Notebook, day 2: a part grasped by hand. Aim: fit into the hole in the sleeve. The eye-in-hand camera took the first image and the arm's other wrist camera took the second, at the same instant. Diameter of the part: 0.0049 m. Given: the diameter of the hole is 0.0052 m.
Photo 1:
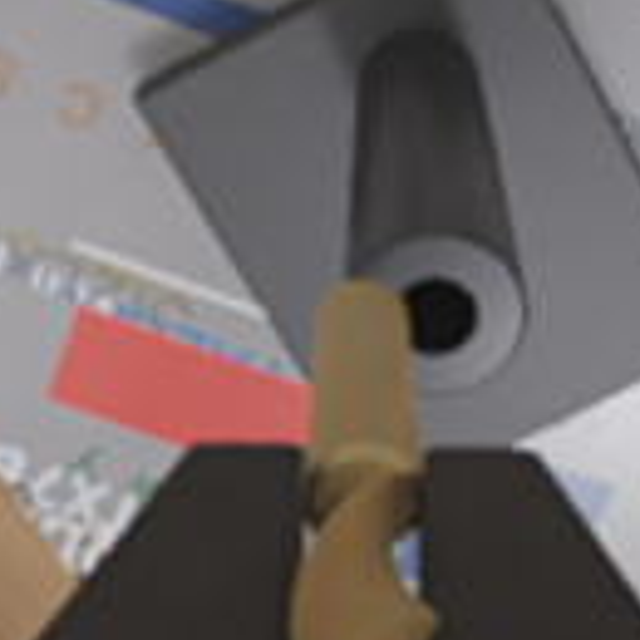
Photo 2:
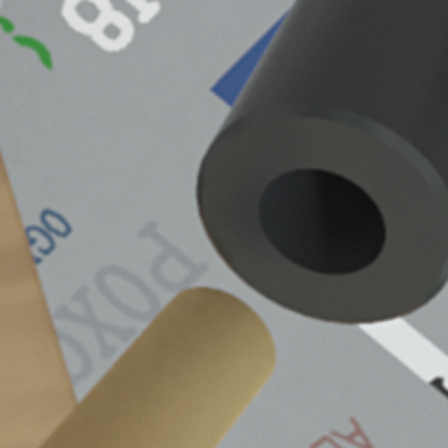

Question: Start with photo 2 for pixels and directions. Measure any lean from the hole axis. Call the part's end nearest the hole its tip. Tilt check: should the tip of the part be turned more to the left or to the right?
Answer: left

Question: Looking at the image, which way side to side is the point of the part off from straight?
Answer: Right

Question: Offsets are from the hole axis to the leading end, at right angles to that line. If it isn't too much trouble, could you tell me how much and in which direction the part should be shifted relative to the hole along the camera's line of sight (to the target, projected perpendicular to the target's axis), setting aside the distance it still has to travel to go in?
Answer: 4 mm toward the camera

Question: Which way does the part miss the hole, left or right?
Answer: left

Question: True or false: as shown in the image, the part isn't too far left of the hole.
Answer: False

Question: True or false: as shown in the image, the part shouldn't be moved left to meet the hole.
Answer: True
